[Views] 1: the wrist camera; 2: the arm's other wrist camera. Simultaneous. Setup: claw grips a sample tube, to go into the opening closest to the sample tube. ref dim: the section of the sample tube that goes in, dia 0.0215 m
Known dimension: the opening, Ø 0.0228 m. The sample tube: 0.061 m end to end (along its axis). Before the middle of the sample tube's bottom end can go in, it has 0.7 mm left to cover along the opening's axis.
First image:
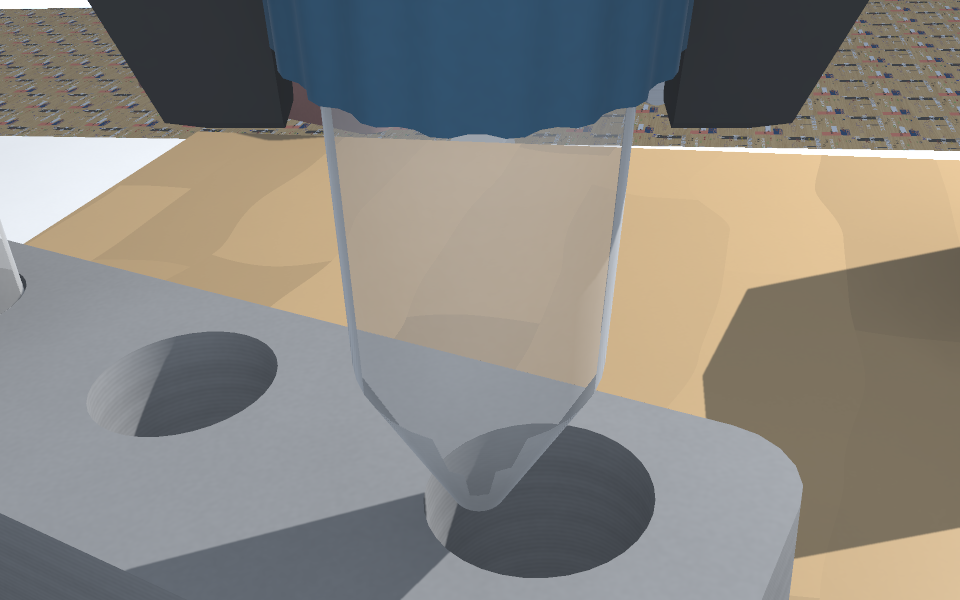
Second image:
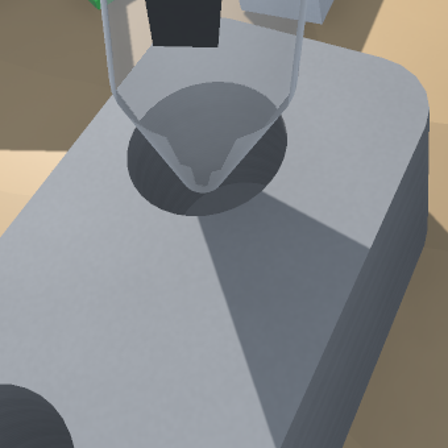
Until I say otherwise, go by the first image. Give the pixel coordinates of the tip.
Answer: (478, 488)

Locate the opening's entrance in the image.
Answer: (538, 492)

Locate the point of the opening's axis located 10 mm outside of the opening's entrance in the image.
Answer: (534, 410)

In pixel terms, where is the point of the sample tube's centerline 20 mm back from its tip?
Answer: (478, 342)

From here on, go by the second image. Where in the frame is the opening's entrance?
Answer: (205, 143)

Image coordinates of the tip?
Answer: (202, 176)

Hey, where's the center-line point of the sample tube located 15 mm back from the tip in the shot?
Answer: (203, 97)

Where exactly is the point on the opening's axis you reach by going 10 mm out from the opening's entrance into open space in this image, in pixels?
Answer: (189, 98)

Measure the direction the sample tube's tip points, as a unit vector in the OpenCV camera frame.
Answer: [0.00, 0.75, 0.66]

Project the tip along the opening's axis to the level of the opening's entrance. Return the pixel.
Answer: (203, 179)

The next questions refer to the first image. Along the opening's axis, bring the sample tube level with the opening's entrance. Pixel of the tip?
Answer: (479, 494)

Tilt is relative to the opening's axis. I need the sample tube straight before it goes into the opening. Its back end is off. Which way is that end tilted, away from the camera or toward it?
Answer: Toward the camera.

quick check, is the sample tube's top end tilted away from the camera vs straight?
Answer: no

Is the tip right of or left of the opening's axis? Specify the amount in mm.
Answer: 6 mm left

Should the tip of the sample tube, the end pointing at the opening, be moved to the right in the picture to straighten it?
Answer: Yes

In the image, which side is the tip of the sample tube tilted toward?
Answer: Left
